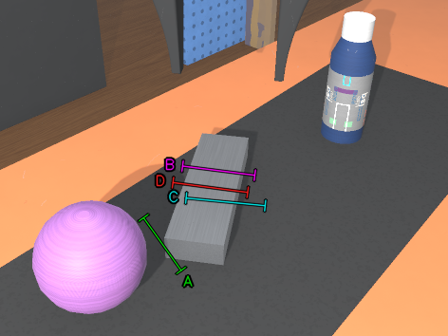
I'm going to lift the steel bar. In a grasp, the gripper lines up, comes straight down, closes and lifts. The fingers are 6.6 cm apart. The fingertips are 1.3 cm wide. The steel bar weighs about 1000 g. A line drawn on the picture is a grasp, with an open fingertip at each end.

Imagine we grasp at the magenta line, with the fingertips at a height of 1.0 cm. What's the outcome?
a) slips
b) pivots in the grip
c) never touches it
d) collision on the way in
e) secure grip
b
